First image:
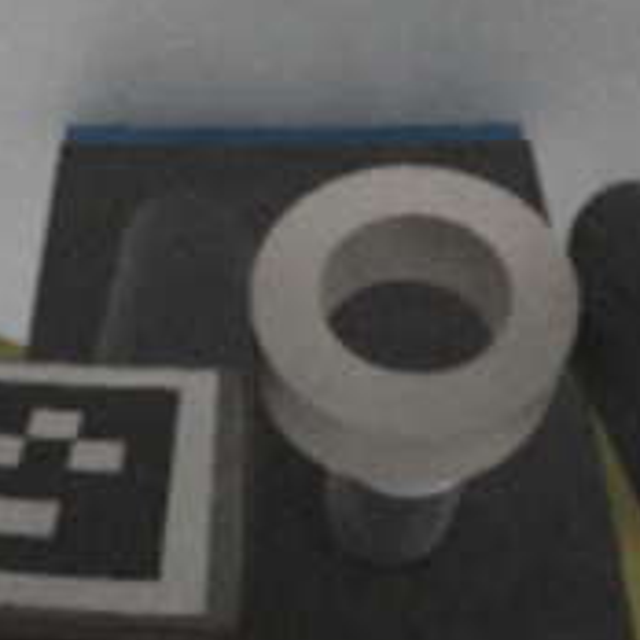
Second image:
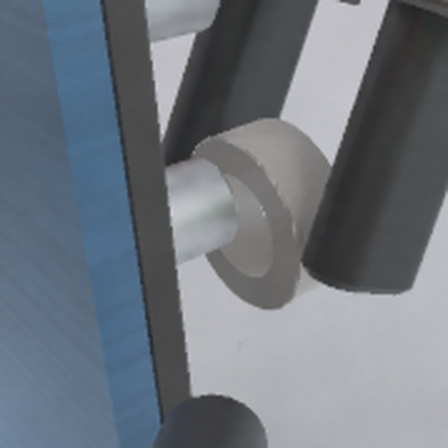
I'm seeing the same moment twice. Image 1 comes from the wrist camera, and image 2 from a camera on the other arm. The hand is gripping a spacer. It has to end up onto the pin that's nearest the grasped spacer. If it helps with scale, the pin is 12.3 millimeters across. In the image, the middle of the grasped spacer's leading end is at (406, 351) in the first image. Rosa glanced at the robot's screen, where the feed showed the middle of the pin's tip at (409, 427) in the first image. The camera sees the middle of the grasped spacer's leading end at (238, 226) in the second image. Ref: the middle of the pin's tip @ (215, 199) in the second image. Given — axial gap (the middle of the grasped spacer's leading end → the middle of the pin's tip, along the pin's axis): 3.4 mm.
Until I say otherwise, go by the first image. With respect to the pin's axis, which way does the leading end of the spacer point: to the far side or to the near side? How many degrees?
1° to the far side
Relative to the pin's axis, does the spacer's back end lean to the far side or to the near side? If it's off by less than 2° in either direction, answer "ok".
ok
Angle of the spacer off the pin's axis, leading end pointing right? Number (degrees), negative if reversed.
2
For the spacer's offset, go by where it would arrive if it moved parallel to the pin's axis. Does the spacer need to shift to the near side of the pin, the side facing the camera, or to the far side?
near
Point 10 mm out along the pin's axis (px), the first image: (424, 369)
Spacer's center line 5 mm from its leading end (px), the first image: (411, 320)
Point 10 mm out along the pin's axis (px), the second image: (274, 175)
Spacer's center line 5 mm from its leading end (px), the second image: (266, 213)
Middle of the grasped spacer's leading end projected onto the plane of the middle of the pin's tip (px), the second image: (217, 234)
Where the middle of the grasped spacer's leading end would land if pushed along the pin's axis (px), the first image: (402, 371)
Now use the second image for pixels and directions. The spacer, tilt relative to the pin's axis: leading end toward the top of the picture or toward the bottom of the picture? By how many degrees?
1° down
